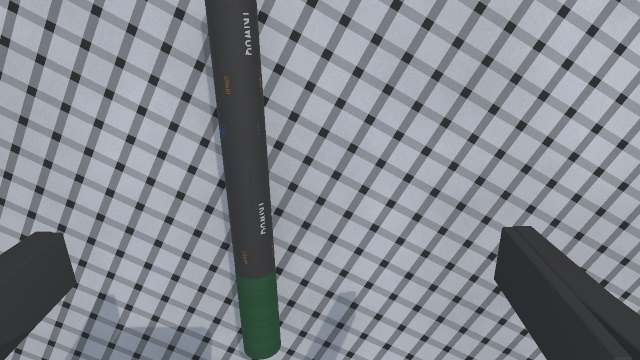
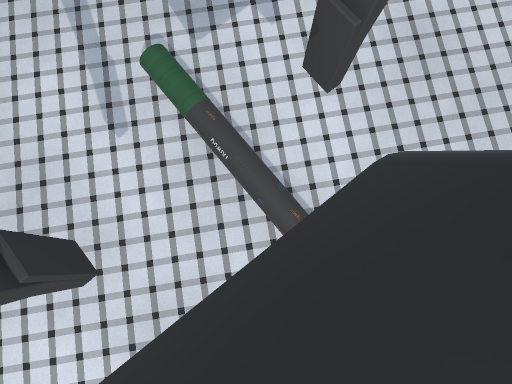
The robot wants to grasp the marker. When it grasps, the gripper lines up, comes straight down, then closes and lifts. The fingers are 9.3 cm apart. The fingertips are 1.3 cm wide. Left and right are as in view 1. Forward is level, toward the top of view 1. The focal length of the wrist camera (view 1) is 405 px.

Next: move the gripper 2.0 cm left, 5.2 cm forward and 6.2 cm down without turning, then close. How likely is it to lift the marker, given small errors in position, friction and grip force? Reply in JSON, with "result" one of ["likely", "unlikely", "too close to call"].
{"result": "too close to call"}
